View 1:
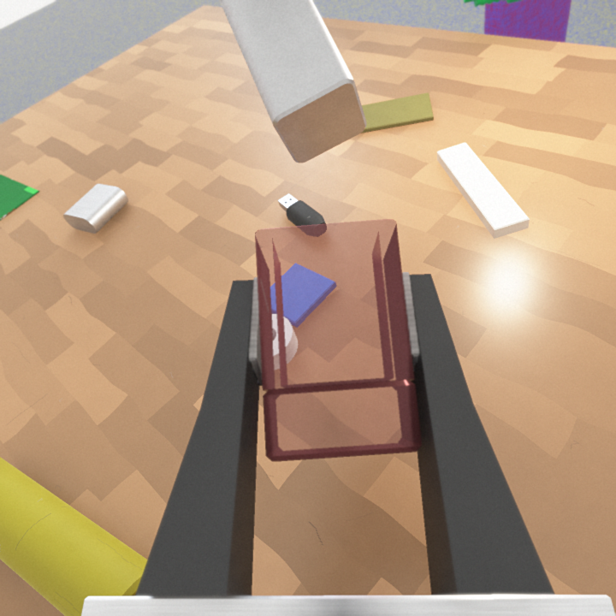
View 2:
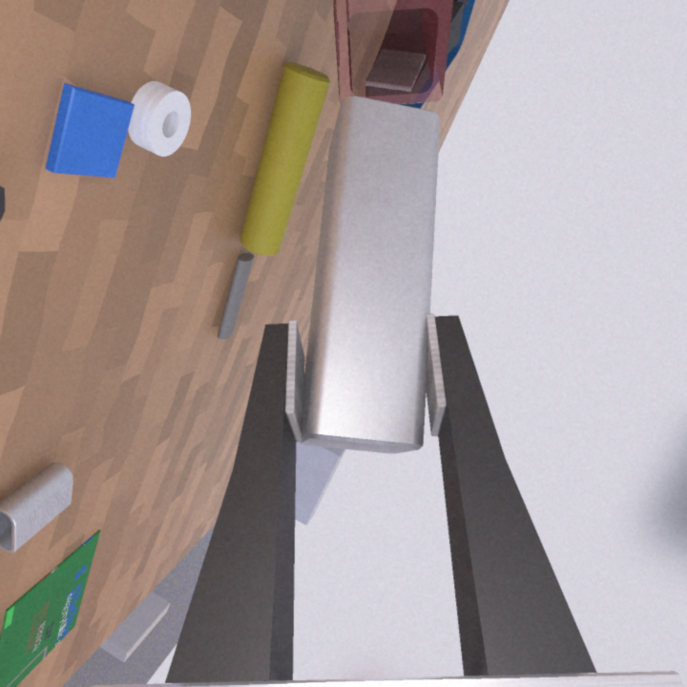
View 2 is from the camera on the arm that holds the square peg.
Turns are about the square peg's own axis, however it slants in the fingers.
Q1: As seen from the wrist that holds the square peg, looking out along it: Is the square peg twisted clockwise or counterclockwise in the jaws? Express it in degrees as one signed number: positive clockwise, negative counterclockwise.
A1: 13
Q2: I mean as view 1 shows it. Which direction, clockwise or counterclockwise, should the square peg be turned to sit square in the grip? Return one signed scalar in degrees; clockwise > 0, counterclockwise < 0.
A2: 13
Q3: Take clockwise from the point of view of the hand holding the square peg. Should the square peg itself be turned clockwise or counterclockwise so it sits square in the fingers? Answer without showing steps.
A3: Counterclockwise
